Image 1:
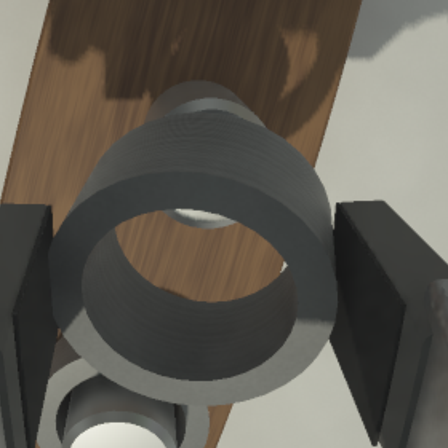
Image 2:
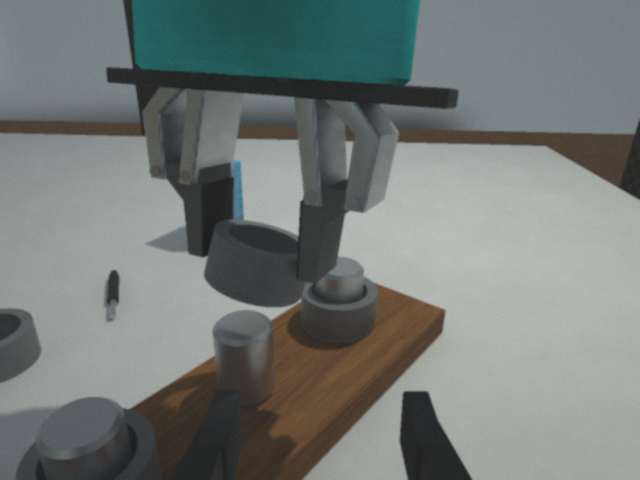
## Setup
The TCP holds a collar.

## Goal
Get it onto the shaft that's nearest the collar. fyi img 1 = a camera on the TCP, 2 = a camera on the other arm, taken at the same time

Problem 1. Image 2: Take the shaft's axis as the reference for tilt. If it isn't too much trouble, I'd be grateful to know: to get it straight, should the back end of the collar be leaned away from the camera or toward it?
Toward

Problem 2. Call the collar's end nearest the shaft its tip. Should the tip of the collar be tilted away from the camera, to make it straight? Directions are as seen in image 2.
Yes

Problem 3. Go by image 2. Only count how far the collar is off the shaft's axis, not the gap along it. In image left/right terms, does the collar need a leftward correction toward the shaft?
Yes

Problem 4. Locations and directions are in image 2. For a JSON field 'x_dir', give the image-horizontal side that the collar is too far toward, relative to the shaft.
right

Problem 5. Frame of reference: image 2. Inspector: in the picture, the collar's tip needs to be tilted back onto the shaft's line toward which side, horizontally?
Right

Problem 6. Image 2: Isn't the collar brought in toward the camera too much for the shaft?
No

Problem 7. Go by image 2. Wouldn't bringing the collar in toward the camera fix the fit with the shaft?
Yes

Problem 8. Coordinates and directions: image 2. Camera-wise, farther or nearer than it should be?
Farther
